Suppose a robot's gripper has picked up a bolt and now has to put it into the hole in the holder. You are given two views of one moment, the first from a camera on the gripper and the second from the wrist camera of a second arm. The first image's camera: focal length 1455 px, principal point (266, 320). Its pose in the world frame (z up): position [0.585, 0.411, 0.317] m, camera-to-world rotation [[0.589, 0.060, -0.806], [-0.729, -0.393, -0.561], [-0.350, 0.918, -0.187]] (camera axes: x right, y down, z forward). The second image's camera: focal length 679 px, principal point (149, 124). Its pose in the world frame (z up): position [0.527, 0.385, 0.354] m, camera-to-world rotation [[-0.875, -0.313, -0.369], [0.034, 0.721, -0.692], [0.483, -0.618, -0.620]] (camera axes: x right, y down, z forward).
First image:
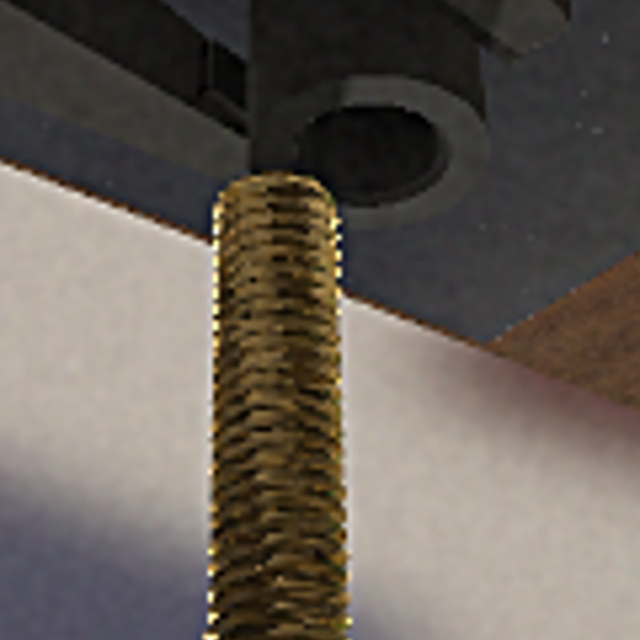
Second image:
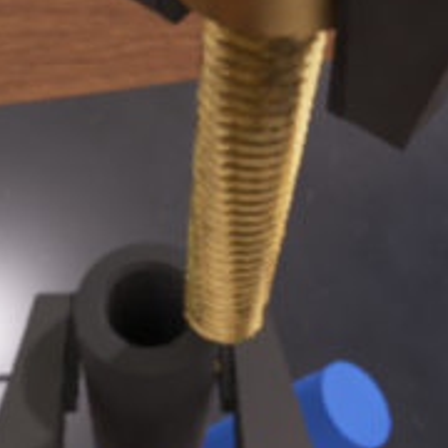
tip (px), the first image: (275, 205)
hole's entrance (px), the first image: (368, 157)
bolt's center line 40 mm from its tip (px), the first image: (278, 594)
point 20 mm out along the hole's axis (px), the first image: (377, 340)
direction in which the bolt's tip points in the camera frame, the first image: [0.00, -0.84, 0.54]
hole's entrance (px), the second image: (149, 303)
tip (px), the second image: (223, 308)
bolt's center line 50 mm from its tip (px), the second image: (261, 41)
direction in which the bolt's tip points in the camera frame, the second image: [0.00, 0.72, 0.70]
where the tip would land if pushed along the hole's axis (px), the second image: (223, 309)
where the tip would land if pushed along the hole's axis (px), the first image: (275, 204)
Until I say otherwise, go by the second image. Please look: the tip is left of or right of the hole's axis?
right
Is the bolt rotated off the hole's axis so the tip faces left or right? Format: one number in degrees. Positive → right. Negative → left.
0
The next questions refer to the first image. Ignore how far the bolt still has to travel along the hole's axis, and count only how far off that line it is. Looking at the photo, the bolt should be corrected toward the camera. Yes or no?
Yes
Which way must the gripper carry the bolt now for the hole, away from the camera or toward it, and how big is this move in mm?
Toward the camera, 6.8 mm.
